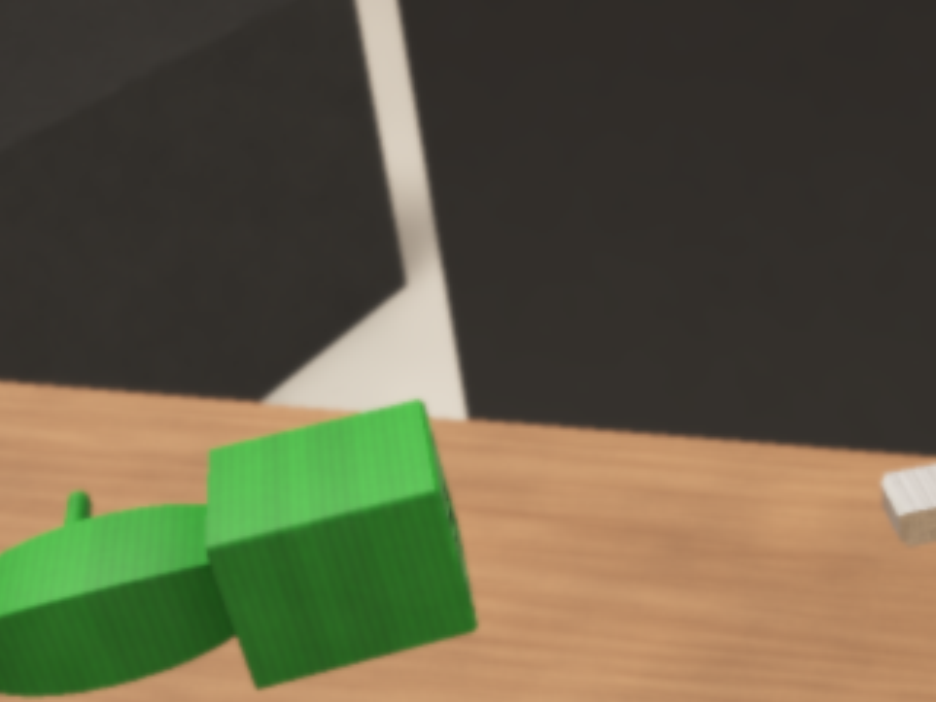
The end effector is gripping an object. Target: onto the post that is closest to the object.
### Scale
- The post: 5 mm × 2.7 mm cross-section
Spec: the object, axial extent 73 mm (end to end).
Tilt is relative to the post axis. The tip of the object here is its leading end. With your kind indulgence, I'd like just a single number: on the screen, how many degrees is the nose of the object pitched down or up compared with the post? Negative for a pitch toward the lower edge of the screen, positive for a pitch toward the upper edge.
+4.3°
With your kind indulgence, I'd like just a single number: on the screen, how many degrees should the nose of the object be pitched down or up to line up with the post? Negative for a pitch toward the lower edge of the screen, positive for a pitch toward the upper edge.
-4.3°
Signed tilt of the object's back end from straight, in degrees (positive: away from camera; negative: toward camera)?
+1.9°
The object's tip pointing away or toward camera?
toward
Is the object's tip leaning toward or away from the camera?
It's leaning toward the camera.
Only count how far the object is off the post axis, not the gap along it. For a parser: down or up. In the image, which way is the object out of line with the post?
up
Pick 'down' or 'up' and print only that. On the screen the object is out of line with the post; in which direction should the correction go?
down
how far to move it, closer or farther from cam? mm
closer, 2 mm
